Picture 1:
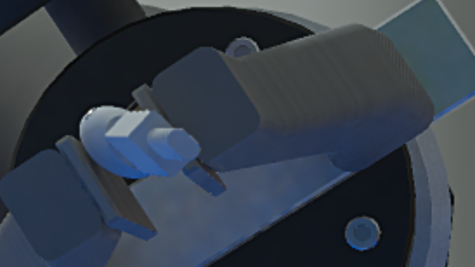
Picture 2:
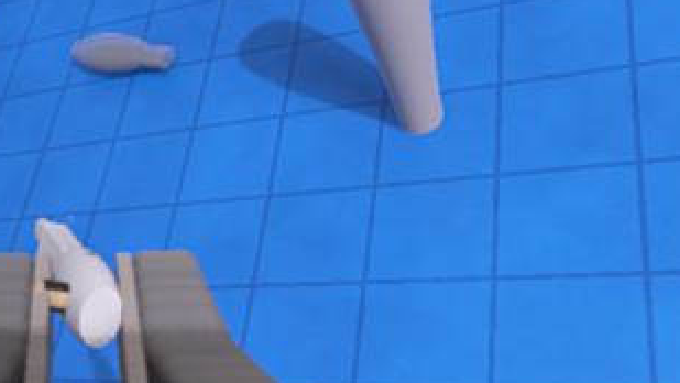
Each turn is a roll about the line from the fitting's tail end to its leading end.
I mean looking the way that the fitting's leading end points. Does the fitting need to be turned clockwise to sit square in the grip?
no
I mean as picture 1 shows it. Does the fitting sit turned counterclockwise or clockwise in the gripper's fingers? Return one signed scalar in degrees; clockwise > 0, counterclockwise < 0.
-12.7
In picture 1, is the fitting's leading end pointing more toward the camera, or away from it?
toward
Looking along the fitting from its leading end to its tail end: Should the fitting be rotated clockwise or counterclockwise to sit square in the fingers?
clockwise
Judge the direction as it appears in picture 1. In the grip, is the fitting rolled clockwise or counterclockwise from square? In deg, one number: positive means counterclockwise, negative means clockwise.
12.7
